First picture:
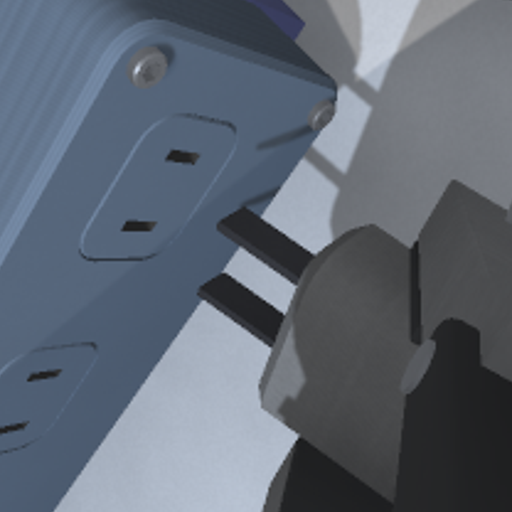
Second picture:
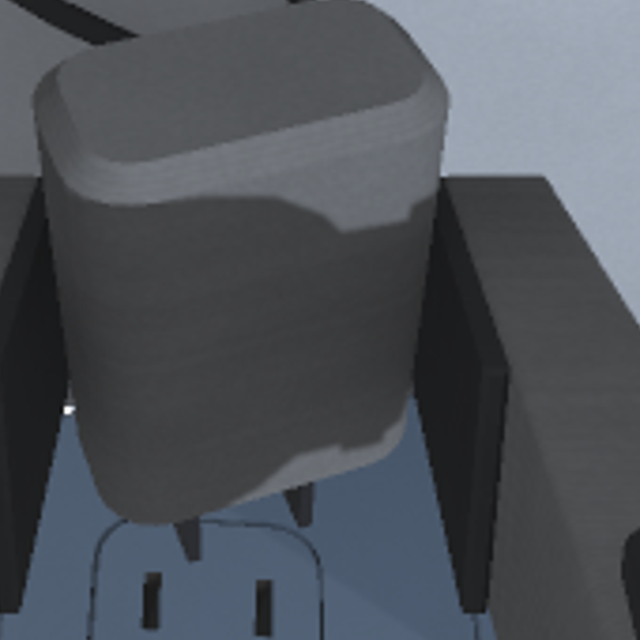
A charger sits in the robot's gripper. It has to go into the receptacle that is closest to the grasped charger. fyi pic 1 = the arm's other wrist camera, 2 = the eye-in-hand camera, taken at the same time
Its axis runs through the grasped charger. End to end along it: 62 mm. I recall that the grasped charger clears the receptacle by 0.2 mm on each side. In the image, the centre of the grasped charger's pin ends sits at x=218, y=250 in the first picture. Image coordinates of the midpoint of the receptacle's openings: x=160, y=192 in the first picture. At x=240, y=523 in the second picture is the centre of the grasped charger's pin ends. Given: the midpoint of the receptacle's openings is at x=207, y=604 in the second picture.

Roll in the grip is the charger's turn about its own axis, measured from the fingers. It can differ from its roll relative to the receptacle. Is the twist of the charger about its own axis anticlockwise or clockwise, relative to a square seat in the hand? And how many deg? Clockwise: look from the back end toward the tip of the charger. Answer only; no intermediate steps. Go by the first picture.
anticlockwise, 20°
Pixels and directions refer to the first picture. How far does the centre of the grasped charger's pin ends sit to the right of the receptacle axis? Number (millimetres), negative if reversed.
0.4
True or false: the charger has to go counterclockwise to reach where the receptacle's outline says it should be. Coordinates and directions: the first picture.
False.
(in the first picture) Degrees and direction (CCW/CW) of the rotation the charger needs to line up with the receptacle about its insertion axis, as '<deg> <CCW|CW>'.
20 CW
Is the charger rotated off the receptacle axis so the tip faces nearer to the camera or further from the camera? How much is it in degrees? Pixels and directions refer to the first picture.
nearer, 4°
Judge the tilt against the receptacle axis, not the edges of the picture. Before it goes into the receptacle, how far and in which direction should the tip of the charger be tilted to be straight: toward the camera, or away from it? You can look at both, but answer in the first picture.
4° away from the camera
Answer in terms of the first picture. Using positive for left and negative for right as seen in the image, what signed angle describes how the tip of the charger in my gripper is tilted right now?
11°
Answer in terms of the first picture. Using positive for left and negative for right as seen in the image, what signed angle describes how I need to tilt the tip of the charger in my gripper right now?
-11°
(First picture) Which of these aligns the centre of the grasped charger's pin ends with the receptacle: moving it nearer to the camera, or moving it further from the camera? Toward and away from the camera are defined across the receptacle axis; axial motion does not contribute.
nearer
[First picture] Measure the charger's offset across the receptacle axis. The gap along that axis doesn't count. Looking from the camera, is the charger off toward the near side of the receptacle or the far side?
Far side
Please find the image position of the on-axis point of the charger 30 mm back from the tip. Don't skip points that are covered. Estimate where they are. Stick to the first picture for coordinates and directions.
x=381, y=365
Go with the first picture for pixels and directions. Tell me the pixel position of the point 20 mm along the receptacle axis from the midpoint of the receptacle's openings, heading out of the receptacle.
x=250, y=287
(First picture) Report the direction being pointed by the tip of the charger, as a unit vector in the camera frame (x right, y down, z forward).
[-0.81, -0.58, 0.12]
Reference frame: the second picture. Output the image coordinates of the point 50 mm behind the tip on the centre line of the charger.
x=240, y=186
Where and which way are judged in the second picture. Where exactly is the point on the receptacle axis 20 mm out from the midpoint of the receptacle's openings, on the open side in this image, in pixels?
x=232, y=528
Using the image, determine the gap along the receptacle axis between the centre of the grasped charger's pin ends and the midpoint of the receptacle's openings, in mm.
9.8 mm
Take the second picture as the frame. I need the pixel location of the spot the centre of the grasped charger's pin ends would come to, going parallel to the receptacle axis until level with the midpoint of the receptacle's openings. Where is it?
x=228, y=559
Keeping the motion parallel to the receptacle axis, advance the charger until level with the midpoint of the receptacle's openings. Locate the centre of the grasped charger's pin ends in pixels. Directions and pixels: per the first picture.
x=177, y=206
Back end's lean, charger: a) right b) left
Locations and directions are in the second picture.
b
